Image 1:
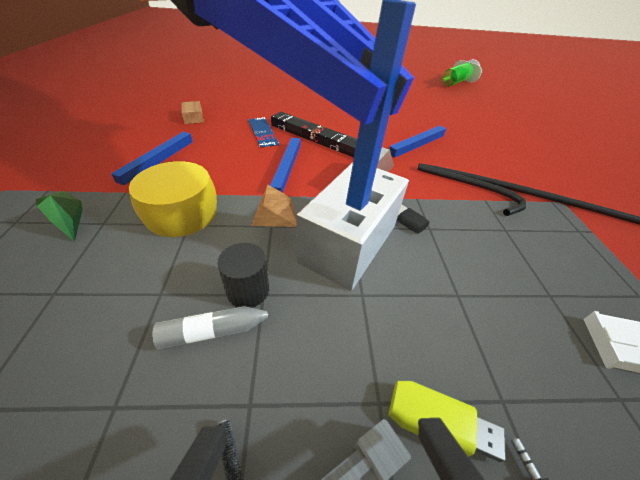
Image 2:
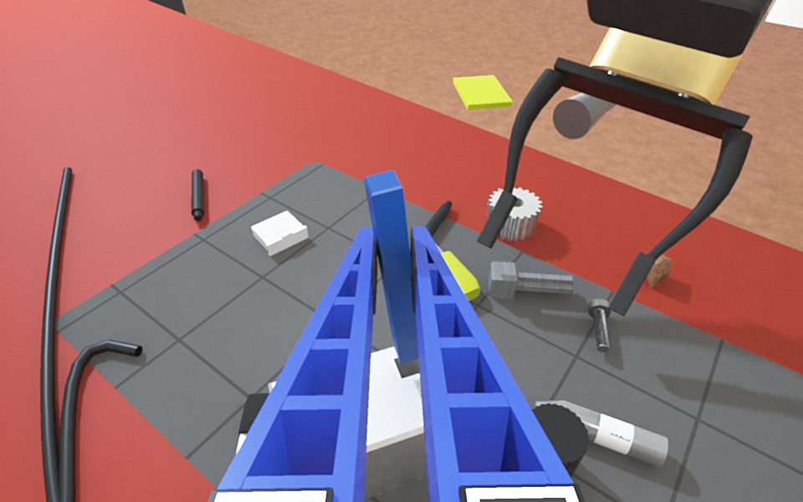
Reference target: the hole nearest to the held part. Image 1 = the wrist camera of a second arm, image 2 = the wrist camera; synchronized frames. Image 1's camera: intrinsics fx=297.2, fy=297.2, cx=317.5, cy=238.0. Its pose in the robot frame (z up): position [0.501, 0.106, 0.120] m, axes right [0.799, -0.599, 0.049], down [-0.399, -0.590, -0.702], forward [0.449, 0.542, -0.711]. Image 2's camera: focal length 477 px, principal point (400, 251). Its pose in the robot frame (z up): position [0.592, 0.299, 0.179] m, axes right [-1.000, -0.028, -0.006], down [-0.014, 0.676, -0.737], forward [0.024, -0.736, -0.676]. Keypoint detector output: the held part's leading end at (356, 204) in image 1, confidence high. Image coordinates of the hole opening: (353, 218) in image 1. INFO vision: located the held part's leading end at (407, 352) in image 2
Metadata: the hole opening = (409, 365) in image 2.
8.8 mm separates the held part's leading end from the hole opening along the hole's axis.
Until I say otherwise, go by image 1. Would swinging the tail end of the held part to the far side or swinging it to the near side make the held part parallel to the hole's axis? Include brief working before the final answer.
Bottom at (356, 204)
50 mm back along its center line: (378, 103)
If it were straight, that would be at (374, 107)
The difference has a component of 4.4 px to the far side
At about 0.95 px/mm, that's 4.4 / 0.95 = 4.6 mm
Its tail end leans asin(4.6 / 50) = 5° that way, so its bottom points to the near side
So: Near side
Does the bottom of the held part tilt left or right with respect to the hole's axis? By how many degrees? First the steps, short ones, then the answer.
Bottom at (356, 204)
50 mm back along its center line: (378, 103)
If it were straight, that would be at (374, 107)
The difference has a component of 3.1 px right
At about 2.49 px/mm, that's 3.1 / 2.49 = 1.2 mm
Its tail end leans asin(1.2 / 50) = 1° that way, so its bottom points left
So: 1° left
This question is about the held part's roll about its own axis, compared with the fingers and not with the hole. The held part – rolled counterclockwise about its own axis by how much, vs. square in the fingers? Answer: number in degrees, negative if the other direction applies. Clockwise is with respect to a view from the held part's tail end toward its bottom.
+16
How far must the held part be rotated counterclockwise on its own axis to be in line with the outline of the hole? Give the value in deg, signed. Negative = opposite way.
+3
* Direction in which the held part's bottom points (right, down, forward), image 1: [-0.09, 0.76, 0.65]
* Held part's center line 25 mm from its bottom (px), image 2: (402, 313)
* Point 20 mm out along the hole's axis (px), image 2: (409, 334)
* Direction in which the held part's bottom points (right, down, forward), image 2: [0.09, 0.71, 0.70]
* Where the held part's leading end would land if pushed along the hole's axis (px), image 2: (407, 365)
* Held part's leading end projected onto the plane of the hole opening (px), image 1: (354, 217)
